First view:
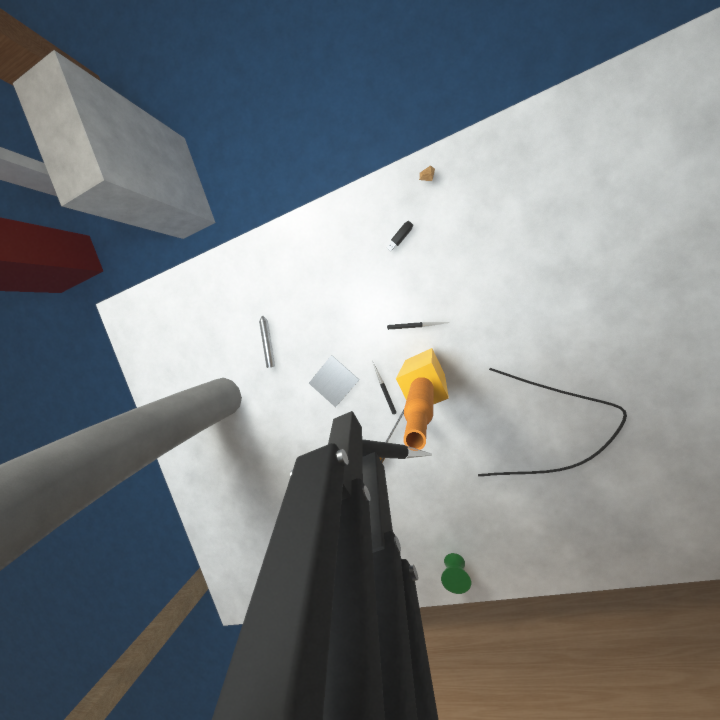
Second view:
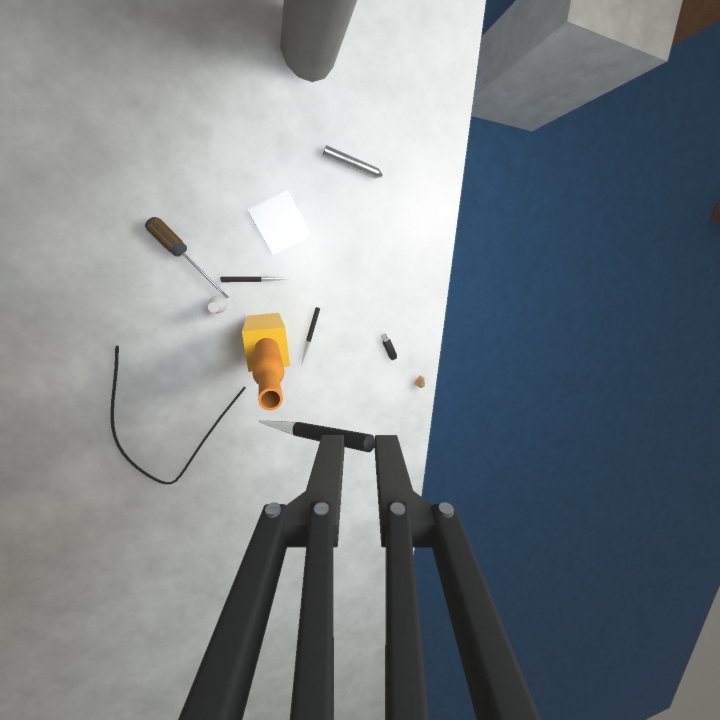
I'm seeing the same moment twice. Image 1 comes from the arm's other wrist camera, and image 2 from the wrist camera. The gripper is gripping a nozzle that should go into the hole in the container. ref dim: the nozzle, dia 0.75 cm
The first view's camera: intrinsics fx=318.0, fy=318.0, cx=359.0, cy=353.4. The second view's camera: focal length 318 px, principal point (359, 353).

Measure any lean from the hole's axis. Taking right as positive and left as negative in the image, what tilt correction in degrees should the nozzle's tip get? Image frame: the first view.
-24.4°
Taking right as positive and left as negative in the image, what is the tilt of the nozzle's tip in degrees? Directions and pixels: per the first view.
24.4°
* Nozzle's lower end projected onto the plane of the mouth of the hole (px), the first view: (431, 446)
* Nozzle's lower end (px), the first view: (431, 454)
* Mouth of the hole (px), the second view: (270, 399)
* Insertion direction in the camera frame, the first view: [0.22, -0.15, 0.96]
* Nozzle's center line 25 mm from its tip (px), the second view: (282, 426)
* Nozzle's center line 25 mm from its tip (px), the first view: (413, 452)
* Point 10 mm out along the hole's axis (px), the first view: (413, 446)
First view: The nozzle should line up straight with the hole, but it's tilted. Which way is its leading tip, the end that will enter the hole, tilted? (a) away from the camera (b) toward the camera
a
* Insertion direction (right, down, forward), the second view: [-0.29, -0.24, 0.93]
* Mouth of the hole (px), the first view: (414, 440)
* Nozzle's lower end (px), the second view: (259, 421)
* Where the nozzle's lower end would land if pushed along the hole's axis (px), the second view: (259, 413)
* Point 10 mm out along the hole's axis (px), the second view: (271, 405)
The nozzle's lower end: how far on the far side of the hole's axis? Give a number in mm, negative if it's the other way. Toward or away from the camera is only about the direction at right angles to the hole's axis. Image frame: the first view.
3
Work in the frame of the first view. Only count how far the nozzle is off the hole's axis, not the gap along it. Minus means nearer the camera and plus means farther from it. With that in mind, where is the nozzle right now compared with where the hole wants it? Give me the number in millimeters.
+3 mm
